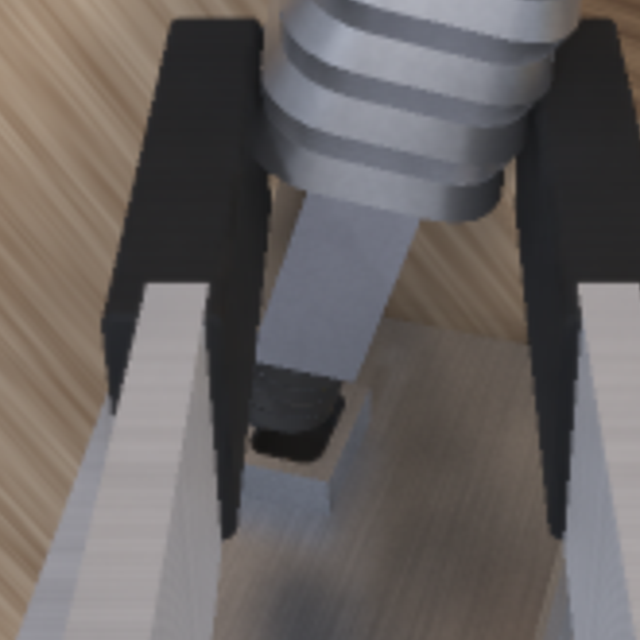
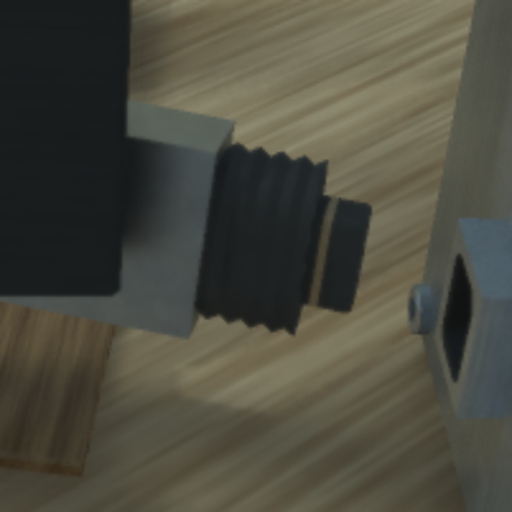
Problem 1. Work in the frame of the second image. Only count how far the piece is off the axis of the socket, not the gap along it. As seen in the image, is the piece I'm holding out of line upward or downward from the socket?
upward
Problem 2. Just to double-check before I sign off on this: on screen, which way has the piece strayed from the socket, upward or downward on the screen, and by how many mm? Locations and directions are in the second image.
Upward, 6.1 mm
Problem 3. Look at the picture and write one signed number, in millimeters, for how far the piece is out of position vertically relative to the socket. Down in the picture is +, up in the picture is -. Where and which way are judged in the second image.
-6.1 mm
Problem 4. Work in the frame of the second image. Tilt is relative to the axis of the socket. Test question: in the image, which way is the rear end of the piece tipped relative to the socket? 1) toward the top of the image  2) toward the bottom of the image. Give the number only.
1
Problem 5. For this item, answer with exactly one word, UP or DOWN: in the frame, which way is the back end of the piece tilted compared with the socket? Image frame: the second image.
UP
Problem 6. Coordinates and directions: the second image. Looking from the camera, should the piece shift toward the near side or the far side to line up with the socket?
Far side
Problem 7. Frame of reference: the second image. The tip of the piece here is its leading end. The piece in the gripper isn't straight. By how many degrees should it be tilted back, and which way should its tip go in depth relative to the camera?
13°, tip away from the camera
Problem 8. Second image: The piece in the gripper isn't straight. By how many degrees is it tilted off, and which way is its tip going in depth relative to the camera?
13°, tip toward the camera
